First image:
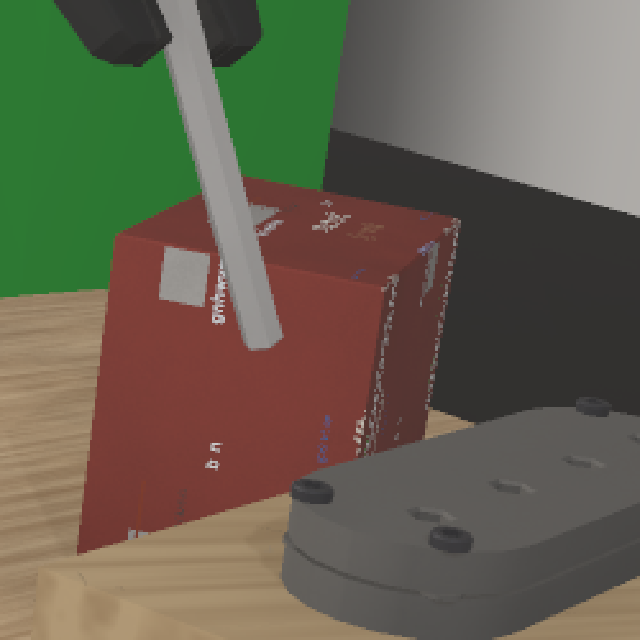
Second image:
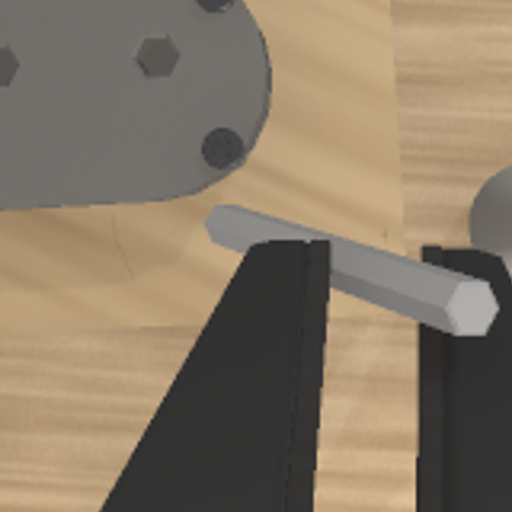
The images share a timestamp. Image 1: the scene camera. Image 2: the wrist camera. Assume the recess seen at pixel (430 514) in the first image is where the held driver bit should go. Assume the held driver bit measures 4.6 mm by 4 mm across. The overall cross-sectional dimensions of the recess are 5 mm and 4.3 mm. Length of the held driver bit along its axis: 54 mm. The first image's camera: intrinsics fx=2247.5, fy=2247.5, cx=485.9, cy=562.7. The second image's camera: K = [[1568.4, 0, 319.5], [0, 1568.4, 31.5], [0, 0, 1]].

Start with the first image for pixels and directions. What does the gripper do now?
Swing the held driver bit's back end 19.4 degrees to the right and 18.3 degrees away from the viewer, pivoting on its tip. Turn it 5.9 degrees anticlockwise, as seen from its back end. Move the held driver bit 21 mm to the right and 3 mm toward the viewer. Then push it straight in.
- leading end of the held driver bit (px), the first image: (263, 341)
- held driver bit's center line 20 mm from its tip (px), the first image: (220, 180)
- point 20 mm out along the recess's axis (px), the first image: (460, 343)
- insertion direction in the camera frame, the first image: [-0.17, 0.93, 0.31]
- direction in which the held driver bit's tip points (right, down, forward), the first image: [0.17, 0.79, 0.58]
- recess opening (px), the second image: (155, 55)
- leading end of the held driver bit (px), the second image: (223, 223)
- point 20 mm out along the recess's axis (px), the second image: (128, 37)
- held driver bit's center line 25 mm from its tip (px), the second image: (317, 255)
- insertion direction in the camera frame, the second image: [0.04, 0.11, 0.99]
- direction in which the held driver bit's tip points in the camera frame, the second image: [-0.40, -0.01, 0.92]
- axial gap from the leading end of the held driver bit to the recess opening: 16 mm
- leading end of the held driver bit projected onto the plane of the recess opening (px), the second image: (236, 222)
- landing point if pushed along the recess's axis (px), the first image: (243, 477)

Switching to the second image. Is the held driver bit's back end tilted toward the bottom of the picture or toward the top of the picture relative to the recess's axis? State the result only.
down

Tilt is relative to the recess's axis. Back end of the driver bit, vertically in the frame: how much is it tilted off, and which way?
6.3°, down
